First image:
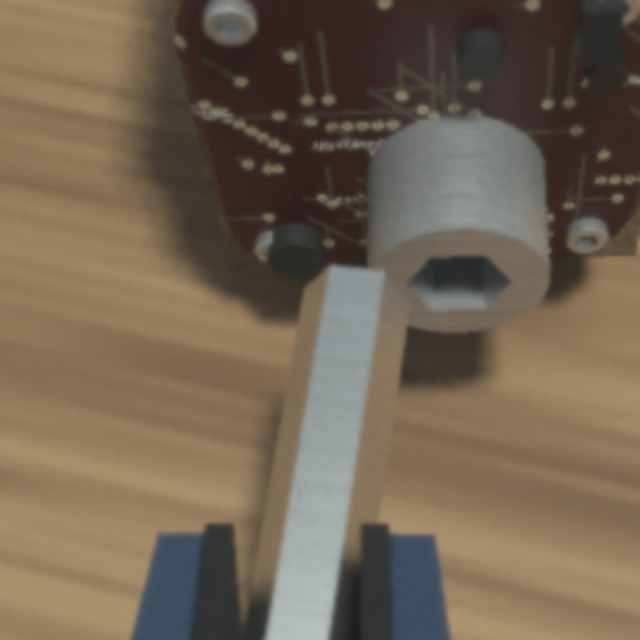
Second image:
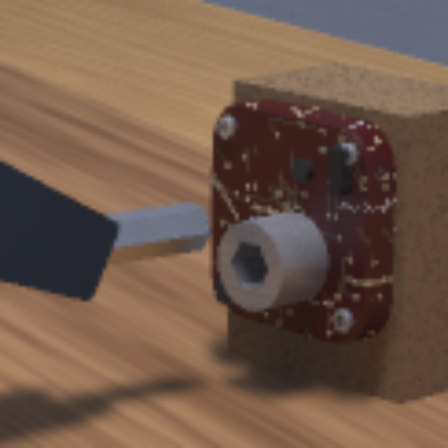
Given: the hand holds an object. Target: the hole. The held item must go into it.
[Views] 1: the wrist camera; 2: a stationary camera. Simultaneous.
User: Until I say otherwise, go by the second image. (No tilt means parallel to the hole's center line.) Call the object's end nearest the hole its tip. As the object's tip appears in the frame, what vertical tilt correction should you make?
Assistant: Tip tilted up
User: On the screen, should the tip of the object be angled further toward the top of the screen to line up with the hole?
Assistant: Yes
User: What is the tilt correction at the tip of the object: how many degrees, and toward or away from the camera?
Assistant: 7° away from the camera
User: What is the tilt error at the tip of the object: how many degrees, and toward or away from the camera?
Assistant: 7° toward the camera
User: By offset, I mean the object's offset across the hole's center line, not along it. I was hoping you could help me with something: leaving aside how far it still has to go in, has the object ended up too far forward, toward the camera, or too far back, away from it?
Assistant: back
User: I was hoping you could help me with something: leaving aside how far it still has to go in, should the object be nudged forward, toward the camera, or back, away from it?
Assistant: forward
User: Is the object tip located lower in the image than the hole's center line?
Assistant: no
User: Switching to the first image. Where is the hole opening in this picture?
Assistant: (458, 283)
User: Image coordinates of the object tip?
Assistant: (358, 290)
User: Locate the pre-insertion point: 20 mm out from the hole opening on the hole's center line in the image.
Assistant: (463, 468)
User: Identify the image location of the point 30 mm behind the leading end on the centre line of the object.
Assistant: (309, 591)
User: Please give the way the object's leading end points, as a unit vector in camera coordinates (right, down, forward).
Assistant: [0.14, -0.93, 0.35]
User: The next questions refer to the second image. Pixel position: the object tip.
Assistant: (198, 225)
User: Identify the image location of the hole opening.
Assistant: (249, 266)
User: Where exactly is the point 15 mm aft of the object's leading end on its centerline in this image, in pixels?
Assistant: (135, 235)
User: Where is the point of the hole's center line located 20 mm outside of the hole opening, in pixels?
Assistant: (175, 282)
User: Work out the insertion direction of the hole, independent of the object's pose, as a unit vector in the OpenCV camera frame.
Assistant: [0.74, -0.10, 0.67]
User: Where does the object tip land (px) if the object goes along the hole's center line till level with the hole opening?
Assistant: (217, 222)
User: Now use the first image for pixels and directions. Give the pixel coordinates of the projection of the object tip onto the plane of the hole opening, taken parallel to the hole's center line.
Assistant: (358, 243)
